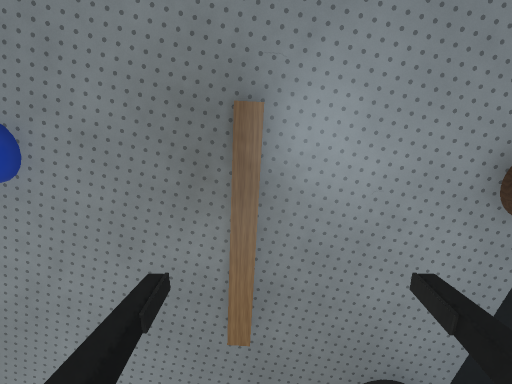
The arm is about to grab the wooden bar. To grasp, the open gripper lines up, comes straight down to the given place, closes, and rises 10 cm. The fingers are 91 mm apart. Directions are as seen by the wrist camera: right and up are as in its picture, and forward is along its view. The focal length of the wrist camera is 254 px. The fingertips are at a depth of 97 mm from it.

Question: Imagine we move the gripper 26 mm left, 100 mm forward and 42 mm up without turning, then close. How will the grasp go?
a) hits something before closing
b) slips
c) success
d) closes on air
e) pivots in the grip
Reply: c
